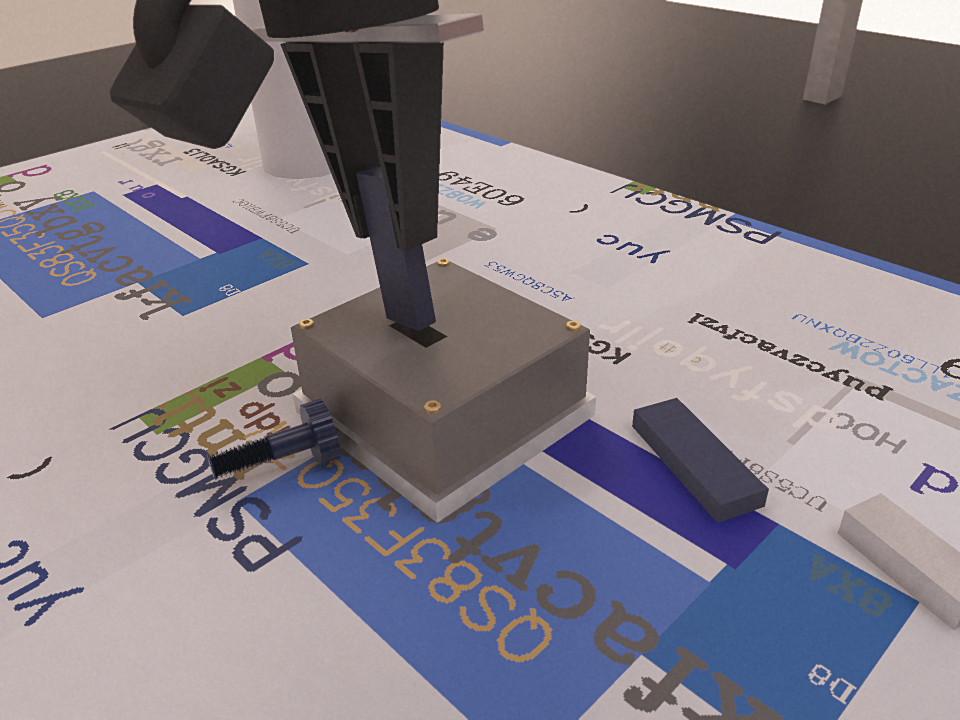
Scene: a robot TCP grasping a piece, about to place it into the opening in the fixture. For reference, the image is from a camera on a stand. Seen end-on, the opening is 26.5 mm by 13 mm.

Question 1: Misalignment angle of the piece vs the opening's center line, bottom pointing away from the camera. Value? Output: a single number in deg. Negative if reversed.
-6.6
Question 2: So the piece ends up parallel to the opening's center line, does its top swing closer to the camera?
Yes
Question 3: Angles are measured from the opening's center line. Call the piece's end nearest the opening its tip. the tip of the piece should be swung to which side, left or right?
left
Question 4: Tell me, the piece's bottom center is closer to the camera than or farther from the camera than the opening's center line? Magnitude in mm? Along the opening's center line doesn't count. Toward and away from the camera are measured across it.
Farther, 3.7 mm
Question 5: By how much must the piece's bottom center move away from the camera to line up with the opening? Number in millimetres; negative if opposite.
-3.7
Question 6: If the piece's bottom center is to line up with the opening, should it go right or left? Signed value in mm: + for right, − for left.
2.7
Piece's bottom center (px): (411, 320)
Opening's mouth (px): (417, 331)
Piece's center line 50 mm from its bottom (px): (390, 215)
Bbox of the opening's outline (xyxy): [388, 315, 447, 347]
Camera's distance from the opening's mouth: 37.2 cm
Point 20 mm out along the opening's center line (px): (414, 292)
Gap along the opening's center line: 3.8 mm
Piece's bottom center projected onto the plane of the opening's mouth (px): (411, 327)
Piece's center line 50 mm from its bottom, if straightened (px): (402, 219)
